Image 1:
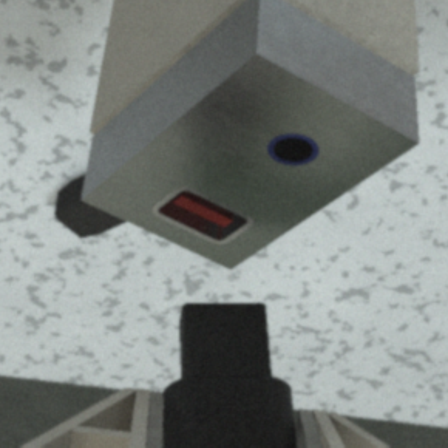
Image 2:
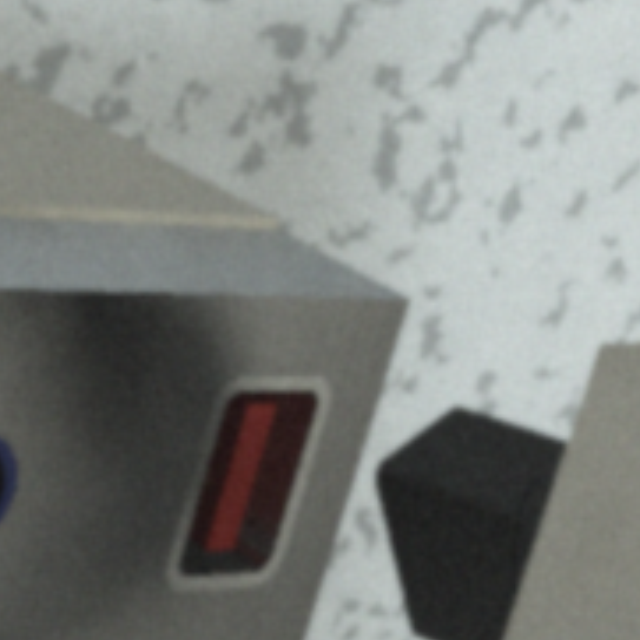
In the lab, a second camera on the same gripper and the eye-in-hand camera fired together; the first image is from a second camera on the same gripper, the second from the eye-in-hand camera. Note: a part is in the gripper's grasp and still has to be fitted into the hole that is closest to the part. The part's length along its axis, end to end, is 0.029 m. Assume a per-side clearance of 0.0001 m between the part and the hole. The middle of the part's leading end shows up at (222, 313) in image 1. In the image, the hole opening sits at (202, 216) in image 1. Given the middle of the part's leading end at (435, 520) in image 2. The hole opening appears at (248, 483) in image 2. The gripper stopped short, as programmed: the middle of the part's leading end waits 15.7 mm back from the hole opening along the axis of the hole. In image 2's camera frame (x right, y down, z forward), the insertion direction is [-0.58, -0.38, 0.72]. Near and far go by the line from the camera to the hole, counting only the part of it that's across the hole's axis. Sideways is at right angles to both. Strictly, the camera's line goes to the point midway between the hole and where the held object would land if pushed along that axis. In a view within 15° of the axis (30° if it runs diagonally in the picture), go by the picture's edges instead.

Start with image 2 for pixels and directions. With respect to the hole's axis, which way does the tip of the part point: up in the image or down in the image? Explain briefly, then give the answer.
Tip at (435, 520)
10 mm back along its center line: (566, 570)
If it were straight, that would be at (558, 596)
The difference has a component of 26.4 px up in the image
At about 17.76 px/mm, that's 26.4 / 17.76 = 1.5 mm
Its tail end leans asin(1.5 / 10) = 9° that way, so its tip points down in the image
=> down
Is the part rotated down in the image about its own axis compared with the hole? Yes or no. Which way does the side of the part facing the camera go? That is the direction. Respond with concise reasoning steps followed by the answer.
Across its tip, its midline runs from (389, 556) to (480, 486)
Matched to the hole, that would run from (389, 523) to (480, 518)
So it's rolled about 30° down in the image
=> yes
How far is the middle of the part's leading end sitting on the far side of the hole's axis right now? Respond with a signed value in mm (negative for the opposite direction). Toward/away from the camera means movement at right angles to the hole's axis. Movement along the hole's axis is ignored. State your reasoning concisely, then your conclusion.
Image 2: tip at (435, 520), hole at (248, 483)
Image 1: tip at (222, 313), hole at (202, 216)
Let g be the gap along the axis, d the offset away from image 2's camera, and s the offset downward in image 2
s ≈ -4.1 mm
In image 2 it looks 10.4 mm out along the axis: 0.76 g + 0.65 d + 0.01 s = 10.4
In image 1 it looks 4.3 mm across the axis (right is positive): -0.83 d - 0.56 s = 4.3
Solving: g = 15.8 mm, d = -2.4 mm
=> -2.4
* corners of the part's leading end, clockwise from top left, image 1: (182, 301), (267, 301), (260, 324), (178, 324)
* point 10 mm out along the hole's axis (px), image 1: (197, 270)
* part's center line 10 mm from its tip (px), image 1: (225, 377)
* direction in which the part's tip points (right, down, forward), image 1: [-0.04, -0.77, 0.64]
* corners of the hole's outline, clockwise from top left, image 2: (229, 389), (322, 389), (267, 571), (174, 577)
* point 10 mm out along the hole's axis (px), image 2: (354, 550)
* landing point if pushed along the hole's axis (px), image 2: (262, 415)
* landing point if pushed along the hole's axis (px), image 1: (228, 225)
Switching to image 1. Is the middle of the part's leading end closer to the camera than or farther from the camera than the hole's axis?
farther
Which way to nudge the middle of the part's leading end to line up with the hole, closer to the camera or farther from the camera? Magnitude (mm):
2.1 mm closer
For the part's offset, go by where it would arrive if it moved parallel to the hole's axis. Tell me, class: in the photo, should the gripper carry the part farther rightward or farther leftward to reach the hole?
It should carry it farther leftward.
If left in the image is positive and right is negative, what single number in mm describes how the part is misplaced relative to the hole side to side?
-4.2 mm
